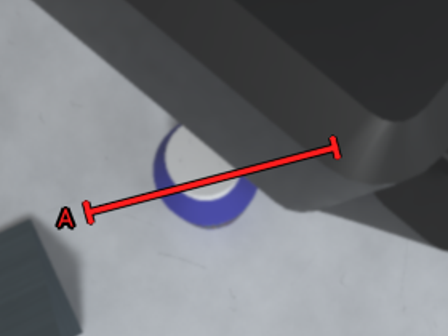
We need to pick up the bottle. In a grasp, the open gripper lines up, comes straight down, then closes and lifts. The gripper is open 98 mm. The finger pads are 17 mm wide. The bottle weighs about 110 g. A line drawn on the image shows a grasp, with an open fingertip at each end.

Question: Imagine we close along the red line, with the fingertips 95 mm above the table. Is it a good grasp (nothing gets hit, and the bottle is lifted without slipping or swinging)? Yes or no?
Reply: Yes
